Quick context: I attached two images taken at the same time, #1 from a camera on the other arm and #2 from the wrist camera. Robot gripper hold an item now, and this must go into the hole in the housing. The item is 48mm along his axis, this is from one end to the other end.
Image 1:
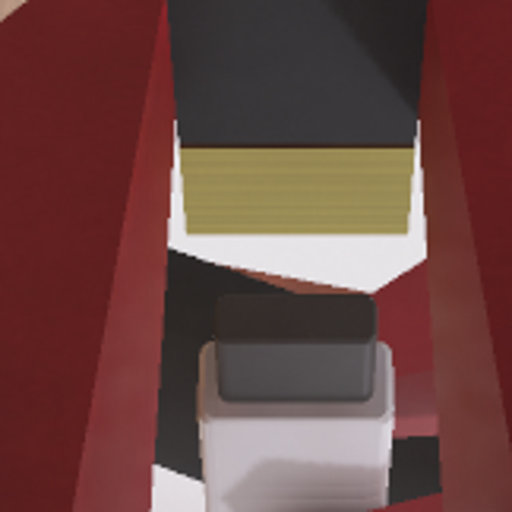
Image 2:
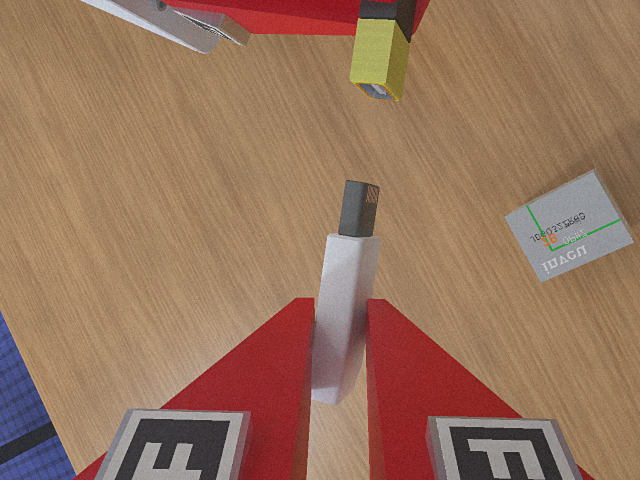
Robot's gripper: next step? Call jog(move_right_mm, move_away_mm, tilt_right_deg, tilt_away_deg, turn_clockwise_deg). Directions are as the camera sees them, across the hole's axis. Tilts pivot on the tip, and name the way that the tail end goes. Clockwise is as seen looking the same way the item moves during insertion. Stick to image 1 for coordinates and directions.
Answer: jog(0.1, -0.1, 0, 0, 0)
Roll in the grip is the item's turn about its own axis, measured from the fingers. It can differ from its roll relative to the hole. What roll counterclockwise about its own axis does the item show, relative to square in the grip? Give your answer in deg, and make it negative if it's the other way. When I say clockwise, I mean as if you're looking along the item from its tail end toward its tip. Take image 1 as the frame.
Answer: 16.8
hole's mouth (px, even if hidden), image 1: (297, 195)
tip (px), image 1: (295, 317)
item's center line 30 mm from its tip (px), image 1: (295, 464)
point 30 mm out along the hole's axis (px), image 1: (297, 371)
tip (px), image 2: (363, 183)
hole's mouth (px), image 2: (376, 91)
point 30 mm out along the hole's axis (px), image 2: (356, 227)
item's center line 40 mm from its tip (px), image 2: (337, 359)
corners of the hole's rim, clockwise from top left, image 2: (357, 83), (380, 84), (394, 99), (373, 98)
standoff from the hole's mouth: 20 mm
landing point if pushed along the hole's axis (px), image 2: (377, 92)
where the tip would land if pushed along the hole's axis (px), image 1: (295, 194)
